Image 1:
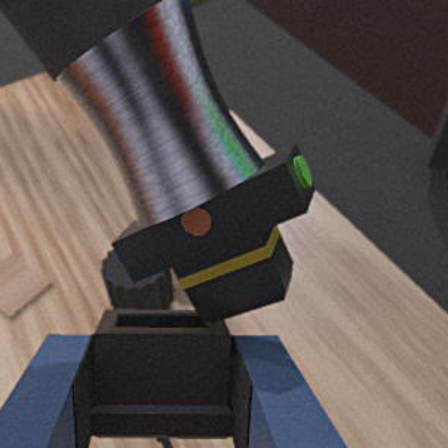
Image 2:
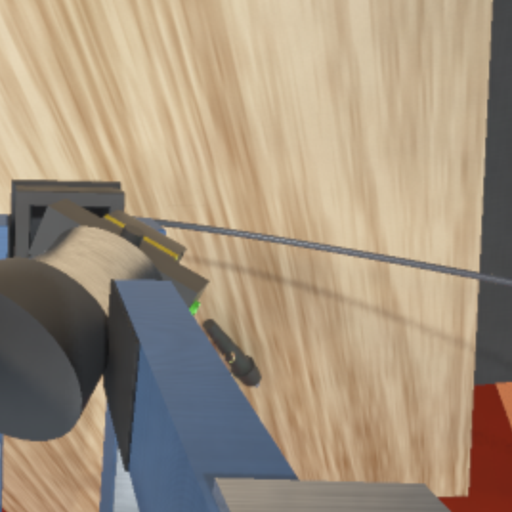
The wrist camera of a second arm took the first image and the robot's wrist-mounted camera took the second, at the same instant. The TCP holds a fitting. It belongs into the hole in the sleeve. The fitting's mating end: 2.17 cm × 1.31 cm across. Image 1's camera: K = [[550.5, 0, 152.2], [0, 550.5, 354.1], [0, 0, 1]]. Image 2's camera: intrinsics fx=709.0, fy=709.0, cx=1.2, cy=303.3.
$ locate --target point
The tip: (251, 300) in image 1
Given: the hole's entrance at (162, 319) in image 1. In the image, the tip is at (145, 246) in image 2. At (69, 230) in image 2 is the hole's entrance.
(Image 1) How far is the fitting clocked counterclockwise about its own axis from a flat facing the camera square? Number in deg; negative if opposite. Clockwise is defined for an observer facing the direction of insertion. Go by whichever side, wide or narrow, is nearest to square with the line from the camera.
-23
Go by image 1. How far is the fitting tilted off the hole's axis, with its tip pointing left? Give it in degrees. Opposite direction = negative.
-28
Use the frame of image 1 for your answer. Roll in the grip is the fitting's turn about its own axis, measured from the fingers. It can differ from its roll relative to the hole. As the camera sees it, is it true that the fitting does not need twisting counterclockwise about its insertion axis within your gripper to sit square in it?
No
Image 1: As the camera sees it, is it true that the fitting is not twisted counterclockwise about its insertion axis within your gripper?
Yes
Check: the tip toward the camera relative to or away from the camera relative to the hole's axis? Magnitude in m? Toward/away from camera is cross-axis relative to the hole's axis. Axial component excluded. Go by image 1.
toward, 0.0013 m
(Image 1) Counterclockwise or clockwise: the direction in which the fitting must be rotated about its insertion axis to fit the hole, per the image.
counterclockwise
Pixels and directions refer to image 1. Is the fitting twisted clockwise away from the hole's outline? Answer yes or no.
Yes
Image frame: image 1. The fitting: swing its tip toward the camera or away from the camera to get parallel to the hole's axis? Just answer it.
toward
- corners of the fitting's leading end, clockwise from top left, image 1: (223, 301), (291, 277), (284, 300), (212, 323)
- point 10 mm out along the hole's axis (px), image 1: (162, 279)
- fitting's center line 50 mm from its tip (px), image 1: (147, 96)
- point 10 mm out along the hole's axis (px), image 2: (72, 235)
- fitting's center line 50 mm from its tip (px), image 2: (69, 298)
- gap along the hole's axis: 0.0055 m
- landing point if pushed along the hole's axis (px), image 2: (142, 243)
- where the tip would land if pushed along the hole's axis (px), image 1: (250, 323)
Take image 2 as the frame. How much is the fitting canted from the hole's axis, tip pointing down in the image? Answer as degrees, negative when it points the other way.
-6
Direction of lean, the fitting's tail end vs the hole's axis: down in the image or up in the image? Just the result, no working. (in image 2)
down
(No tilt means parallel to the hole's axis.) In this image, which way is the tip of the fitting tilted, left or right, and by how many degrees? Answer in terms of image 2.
Right, 29 degrees
